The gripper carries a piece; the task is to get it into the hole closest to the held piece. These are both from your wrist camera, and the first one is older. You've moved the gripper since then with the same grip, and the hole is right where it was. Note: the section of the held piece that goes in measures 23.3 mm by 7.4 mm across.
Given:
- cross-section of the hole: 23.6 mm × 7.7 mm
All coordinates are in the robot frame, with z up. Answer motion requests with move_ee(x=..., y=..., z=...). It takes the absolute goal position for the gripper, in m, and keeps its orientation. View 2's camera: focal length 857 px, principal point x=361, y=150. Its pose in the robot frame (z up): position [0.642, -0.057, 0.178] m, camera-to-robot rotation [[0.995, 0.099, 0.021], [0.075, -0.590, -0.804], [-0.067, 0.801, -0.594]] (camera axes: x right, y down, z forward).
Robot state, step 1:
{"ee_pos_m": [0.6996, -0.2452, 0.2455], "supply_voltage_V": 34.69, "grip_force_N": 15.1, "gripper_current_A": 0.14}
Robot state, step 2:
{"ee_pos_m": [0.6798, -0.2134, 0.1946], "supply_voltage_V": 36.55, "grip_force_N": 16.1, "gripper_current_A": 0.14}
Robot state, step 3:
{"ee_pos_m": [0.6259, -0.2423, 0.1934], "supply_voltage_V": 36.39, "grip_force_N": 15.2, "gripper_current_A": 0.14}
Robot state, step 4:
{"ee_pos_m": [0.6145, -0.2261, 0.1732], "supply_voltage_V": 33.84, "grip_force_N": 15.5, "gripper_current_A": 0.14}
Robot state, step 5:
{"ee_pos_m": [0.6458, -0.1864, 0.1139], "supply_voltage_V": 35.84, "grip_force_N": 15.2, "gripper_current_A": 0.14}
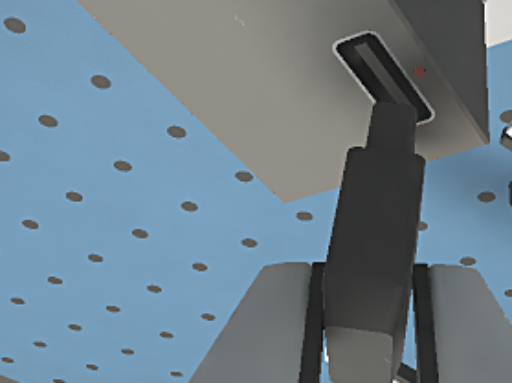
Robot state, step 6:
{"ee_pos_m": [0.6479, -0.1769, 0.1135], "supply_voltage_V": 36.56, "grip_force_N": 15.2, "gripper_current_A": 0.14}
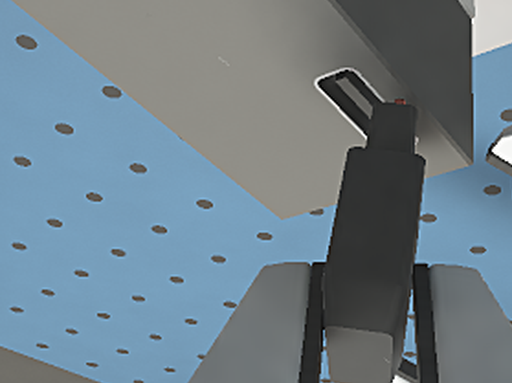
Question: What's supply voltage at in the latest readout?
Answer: 36.56 V

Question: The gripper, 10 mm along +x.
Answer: move_ee(x=0.6579, y=-0.1769, z=0.1135)

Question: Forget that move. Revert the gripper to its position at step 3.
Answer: move_ee(x=0.6259, y=-0.2423, z=0.1934)

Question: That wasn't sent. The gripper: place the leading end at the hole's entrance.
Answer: move_ee(x=0.6431, y=-0.1799, z=0.1048)
